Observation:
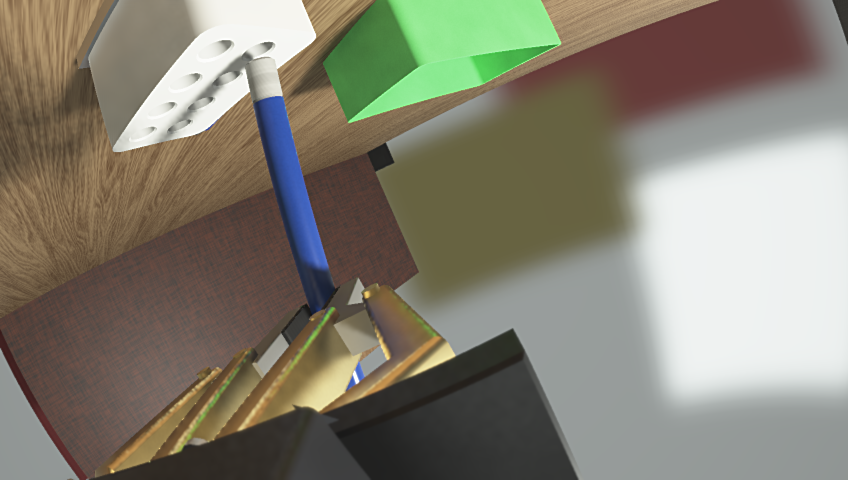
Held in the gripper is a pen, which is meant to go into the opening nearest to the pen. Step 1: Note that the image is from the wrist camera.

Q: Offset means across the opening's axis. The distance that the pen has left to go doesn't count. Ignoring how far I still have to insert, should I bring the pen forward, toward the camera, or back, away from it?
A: I should bring it back.
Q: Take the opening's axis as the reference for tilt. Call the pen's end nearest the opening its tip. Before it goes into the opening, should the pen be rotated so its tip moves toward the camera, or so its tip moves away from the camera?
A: It should be rotated so its tip moves away from the camera.
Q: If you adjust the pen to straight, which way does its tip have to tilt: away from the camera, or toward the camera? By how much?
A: Away from the camera, 3 degrees
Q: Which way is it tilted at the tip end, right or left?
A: right
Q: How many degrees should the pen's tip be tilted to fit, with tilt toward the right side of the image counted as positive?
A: -9°
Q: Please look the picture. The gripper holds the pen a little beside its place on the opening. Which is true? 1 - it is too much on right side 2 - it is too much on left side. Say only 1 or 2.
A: 2
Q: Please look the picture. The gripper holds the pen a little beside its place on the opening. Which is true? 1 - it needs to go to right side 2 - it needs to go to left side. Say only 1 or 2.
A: 1
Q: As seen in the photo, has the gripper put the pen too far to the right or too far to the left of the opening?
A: It has put it too far to the left.
